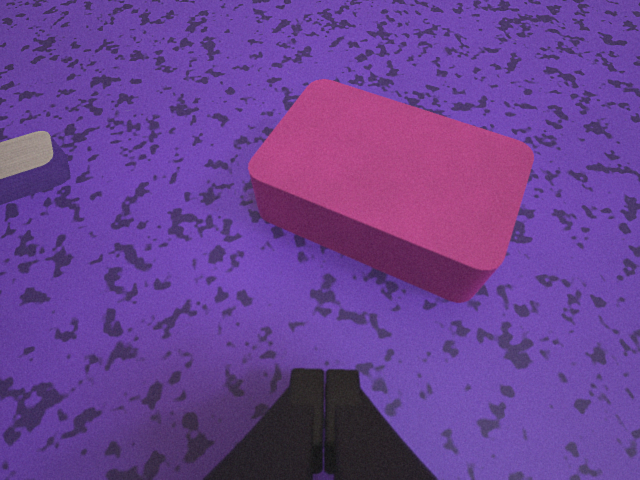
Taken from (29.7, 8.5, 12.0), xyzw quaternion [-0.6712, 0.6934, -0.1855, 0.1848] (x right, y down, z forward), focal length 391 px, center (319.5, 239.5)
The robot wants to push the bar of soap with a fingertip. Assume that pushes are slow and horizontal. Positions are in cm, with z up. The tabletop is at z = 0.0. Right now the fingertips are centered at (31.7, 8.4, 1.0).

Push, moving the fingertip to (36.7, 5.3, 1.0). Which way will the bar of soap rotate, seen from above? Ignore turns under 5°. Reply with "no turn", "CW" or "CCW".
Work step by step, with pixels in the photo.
The push goes from (324, 382) to (410, 222).
In the photo, it goes mostly up.
The center of mass is at (386, 182). Projected to the push's height, it's at (385, 186).
The push's line passes right of the center of mass.
Pushing up, right of the center of mass, turns it counterclockwise.
Answer: CCW
